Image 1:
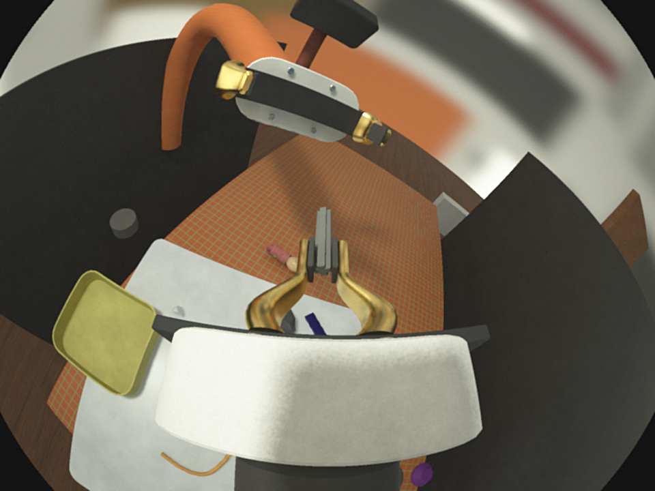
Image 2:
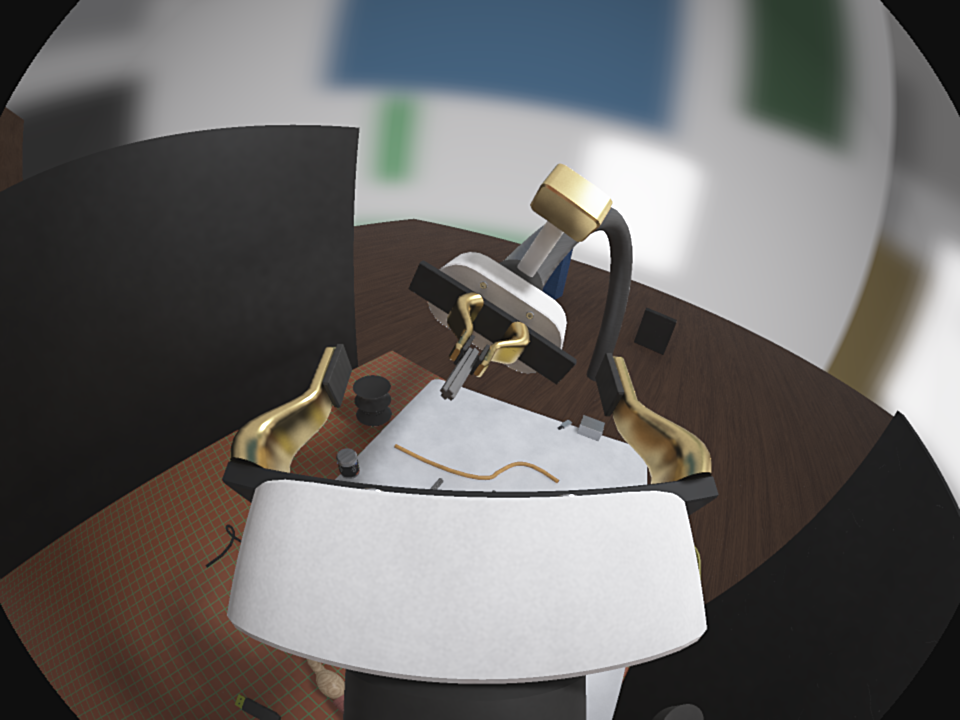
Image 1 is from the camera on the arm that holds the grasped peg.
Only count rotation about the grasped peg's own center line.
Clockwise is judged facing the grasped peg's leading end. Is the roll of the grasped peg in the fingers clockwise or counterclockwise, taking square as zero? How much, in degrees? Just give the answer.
13.8° clockwise
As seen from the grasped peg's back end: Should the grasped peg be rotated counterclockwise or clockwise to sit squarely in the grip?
Clockwise
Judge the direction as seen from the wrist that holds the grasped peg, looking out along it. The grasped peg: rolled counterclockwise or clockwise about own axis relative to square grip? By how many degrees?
13.8° counterclockwise
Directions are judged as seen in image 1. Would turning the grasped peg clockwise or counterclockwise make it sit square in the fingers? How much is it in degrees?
13.8° clockwise
